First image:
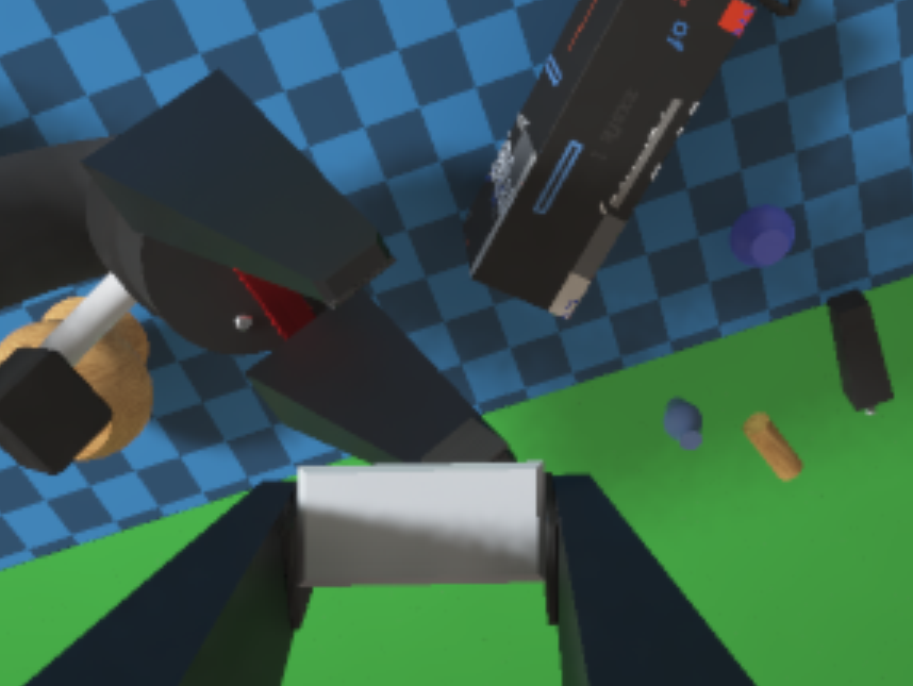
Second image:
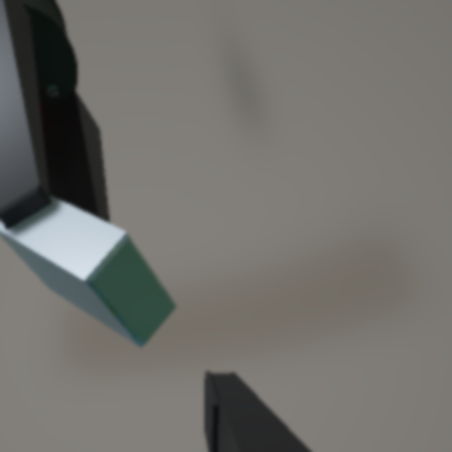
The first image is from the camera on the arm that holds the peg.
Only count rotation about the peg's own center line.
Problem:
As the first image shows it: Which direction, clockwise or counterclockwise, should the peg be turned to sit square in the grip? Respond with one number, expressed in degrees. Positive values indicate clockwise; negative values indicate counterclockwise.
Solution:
0
